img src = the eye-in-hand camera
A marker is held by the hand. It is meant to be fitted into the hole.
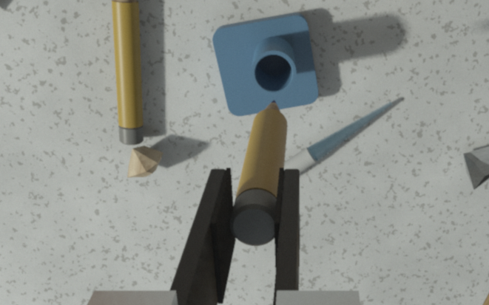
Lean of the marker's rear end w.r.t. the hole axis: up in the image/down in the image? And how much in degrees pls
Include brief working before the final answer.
Leading end at x=273, y=101
50 mm back along its center line: x=266, y=148
If it were straight, that would be at x=273, y=142
The difference has a component of 6.1 px down in the image
At about 2.76 px/mm, that's 6.1 / 2.76 = 2.2 mm
Its rear end leans asin(2.2 / 50) = 3° that way, so its leading end points up in the image
So: Down, 3°
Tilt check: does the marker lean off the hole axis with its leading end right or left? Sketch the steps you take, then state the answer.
Leading end at x=273, y=101
50 mm back along its center line: x=266, y=148
If it were straight, that would be at x=273, y=142
The difference has a component of 7.2 px left
At about 2.94 px/mm, that's 7.2 / 2.94 = 2.4 mm
Its rear end leans asin(2.4 / 50) = 3° that way, so its leading end points right
So: Right
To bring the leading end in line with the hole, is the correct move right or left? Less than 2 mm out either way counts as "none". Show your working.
Leading end at x=273, y=101, hole at x=273, y=73
Gap along the axis ≈ 34.0 mm
Pushed straight in, it lands at x=274, y=81
Its miss has a component of 0.1 px right
Scale that way ≈ 2.14 px/mm
Offset = 0.1 / 2.14 = 0.0 mm
So: none
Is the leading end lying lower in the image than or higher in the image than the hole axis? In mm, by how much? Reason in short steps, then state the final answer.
Leading end at x=273, y=101, hole at x=273, y=73
Gap along the axis ≈ 34.0 mm
Pushed straight in, it lands at x=274, y=81
Its miss has a component of 8.1 px down in the image
Scale that way ≈ 2.12 px/mm
Offset = 8.1 / 2.12 = 3.8 mm
So: Lower, 3.8 mm
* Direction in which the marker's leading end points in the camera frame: [0.00, -0.48, 0.88]
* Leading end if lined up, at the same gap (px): x=273, y=92
